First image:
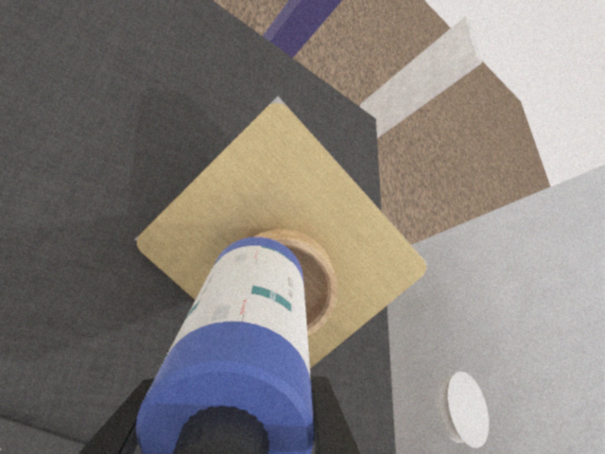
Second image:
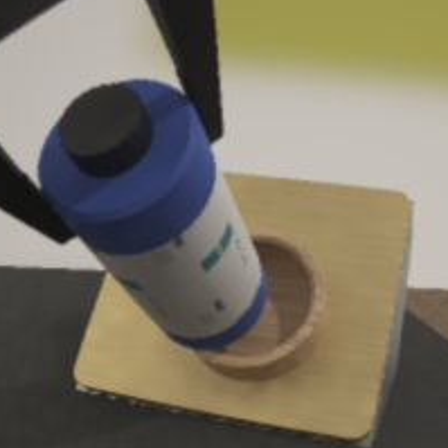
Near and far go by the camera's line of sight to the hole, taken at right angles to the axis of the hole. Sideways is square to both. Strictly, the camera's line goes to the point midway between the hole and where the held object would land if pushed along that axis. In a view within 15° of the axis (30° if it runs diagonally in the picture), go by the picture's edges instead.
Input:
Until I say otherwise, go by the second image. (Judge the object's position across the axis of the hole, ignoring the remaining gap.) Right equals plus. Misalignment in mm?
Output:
-14.8 mm
